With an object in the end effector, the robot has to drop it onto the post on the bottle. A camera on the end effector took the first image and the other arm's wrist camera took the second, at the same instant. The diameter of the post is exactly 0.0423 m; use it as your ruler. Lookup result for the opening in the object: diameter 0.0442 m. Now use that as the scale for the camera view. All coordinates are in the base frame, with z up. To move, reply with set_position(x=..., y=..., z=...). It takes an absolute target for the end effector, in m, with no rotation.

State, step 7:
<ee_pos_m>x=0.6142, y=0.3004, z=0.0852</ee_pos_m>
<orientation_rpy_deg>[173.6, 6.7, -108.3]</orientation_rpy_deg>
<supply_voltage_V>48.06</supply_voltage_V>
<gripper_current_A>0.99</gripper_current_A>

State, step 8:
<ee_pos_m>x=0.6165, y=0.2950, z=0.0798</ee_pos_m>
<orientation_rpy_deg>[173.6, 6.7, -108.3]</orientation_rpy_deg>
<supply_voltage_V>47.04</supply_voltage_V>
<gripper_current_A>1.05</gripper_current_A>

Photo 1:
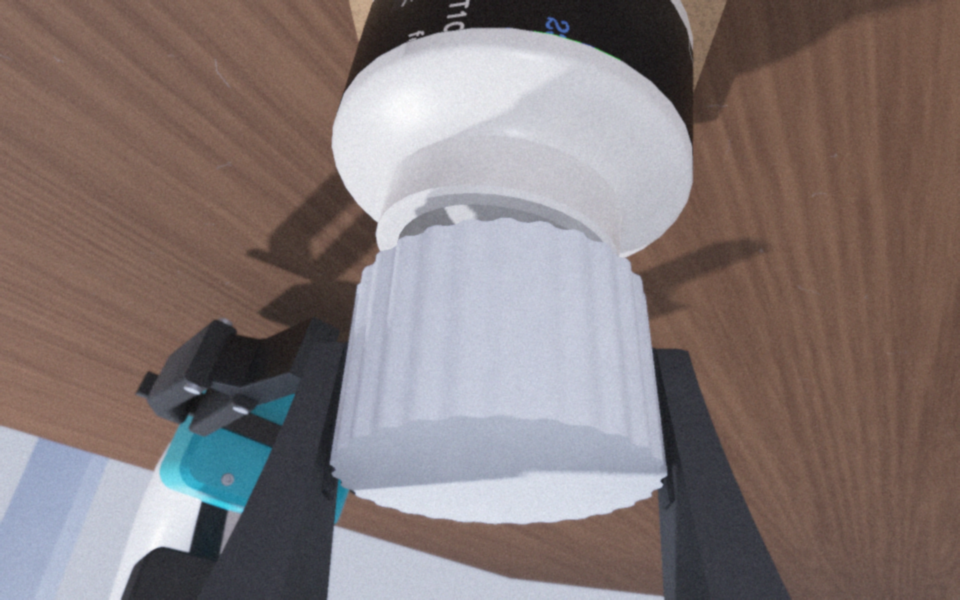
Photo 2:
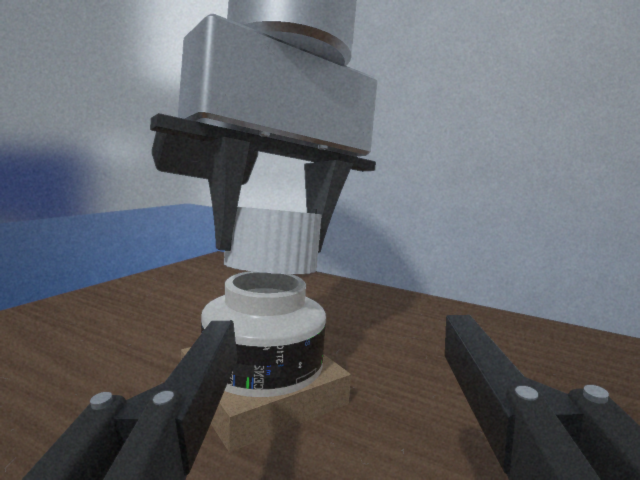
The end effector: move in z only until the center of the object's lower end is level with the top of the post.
set_position(x=0.6165, y=0.2950, z=0.0714)
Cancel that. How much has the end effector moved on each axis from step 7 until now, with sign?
x=0.0023, y=-0.0054, z=-0.0054
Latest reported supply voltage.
47.04 V
